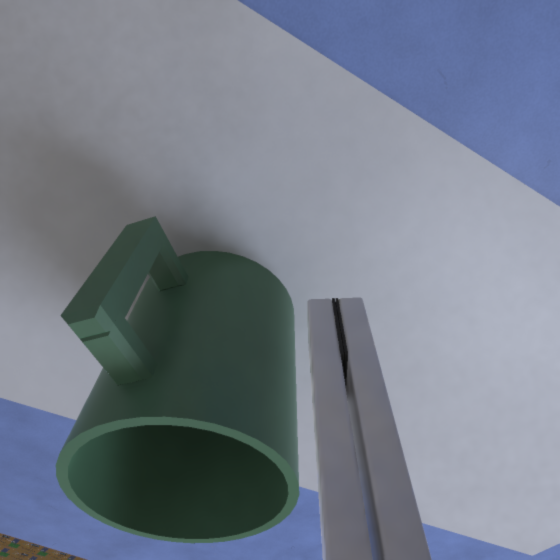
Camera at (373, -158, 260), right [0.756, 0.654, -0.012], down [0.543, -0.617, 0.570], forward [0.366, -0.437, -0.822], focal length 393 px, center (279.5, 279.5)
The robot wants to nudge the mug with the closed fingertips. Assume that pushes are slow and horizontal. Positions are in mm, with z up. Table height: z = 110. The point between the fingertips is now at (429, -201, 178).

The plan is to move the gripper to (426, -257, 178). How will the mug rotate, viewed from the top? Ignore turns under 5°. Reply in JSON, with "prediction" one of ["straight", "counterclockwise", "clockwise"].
{"prediction": "straight"}

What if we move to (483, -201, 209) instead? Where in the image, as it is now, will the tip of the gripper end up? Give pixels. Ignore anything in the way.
(495, 503)

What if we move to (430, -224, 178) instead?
(284, 364)

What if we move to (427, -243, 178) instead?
(236, 393)

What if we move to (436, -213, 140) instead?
(315, 278)
